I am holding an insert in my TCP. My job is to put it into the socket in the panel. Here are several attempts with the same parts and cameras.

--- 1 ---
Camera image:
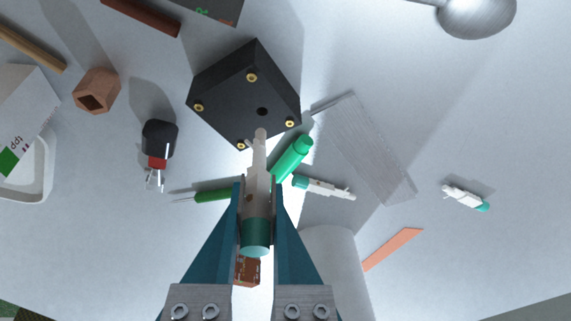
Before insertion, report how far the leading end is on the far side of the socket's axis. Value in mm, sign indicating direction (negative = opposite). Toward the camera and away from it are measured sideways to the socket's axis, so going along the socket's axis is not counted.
0
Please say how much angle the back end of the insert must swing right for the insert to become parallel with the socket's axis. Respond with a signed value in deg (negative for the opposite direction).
0

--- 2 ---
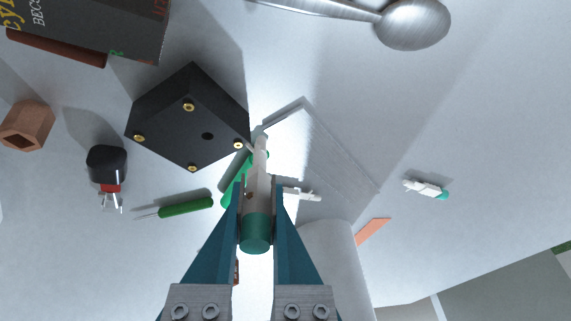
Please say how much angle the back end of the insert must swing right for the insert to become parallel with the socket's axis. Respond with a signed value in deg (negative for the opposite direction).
7

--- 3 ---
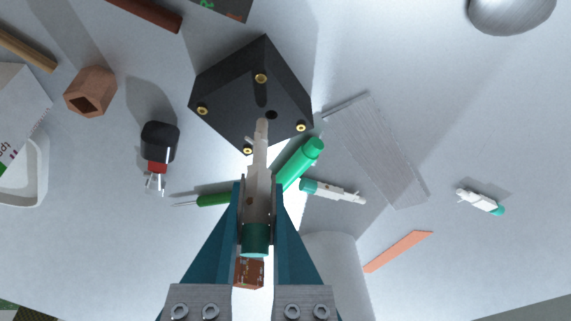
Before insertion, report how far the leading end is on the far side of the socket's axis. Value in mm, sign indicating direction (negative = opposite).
0
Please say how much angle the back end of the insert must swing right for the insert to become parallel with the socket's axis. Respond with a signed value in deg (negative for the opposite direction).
1

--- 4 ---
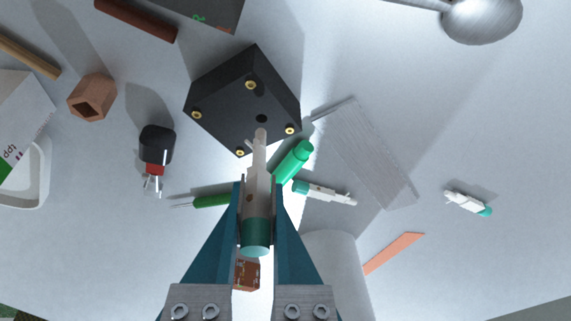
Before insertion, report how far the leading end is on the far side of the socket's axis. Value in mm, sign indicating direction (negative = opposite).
0
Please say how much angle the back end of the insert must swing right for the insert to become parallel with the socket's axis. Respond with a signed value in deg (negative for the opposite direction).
0

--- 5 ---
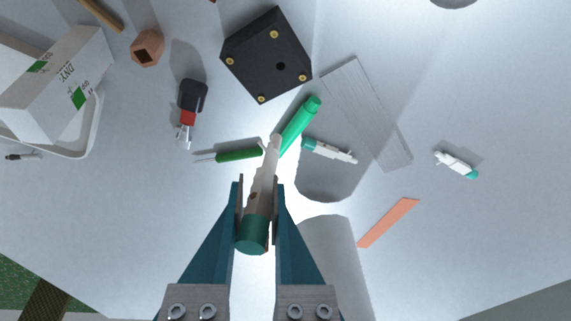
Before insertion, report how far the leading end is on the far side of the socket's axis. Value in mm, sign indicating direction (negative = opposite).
0
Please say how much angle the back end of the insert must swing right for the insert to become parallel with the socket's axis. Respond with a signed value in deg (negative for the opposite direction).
8

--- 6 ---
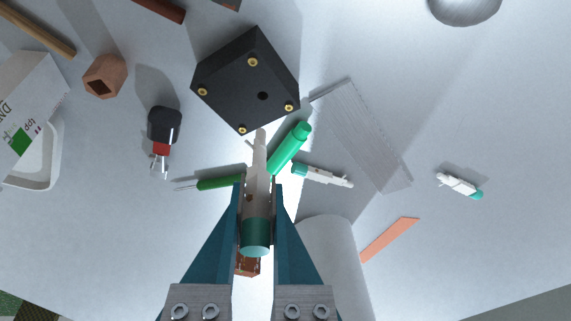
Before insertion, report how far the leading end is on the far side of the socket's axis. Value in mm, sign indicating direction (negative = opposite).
0
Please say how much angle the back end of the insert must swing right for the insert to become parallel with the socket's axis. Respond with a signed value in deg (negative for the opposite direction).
0

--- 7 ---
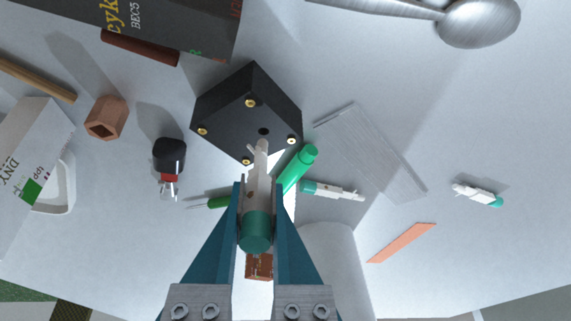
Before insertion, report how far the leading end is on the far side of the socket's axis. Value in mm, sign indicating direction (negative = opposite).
-3
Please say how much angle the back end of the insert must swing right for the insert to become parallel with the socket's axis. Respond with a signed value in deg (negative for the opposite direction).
1

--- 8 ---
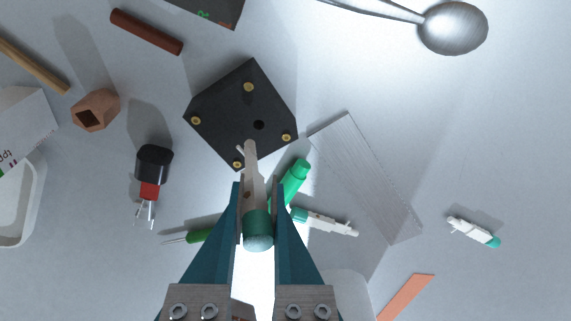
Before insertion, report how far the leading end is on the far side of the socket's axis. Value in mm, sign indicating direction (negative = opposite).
6
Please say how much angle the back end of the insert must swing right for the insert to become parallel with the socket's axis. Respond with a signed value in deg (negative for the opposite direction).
-6
